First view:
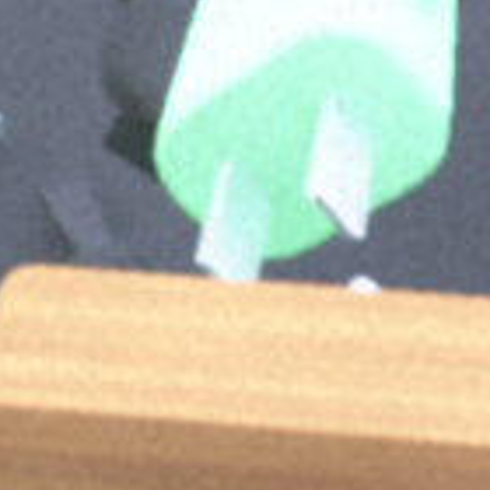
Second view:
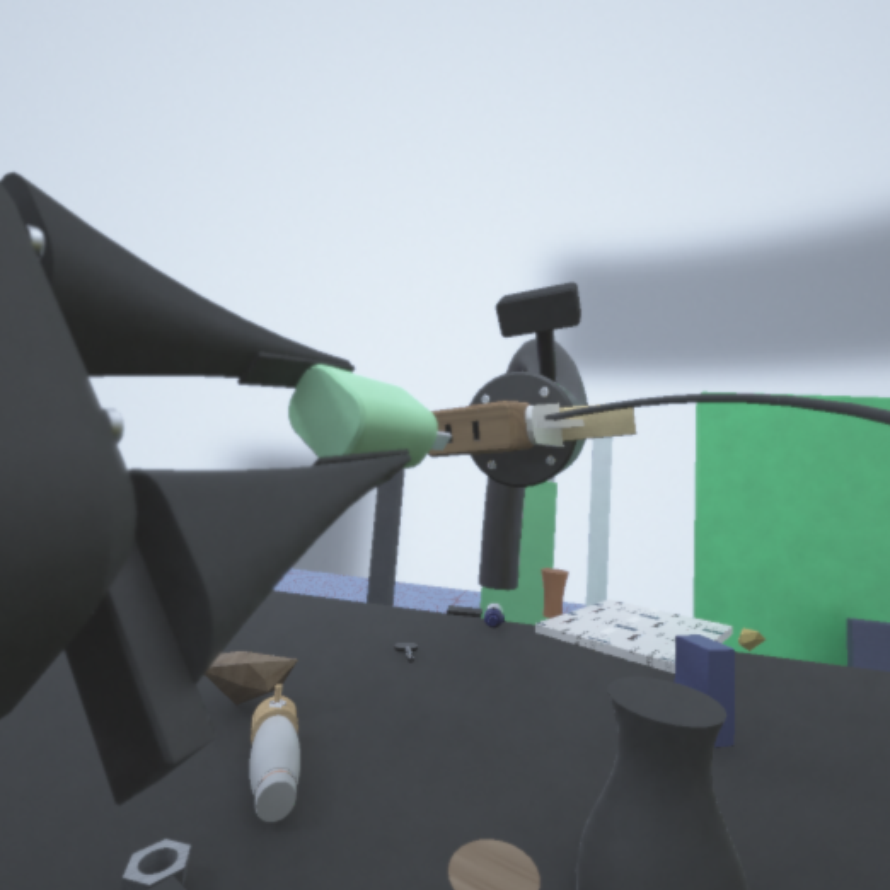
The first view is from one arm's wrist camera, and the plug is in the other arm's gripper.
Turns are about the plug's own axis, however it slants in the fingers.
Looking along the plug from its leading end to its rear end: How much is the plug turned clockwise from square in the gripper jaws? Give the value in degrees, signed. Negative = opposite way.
18
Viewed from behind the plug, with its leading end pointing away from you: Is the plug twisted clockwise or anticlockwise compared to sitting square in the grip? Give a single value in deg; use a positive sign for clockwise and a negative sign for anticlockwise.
-18
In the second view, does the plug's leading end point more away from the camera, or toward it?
Away
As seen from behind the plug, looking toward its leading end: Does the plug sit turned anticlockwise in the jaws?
Yes
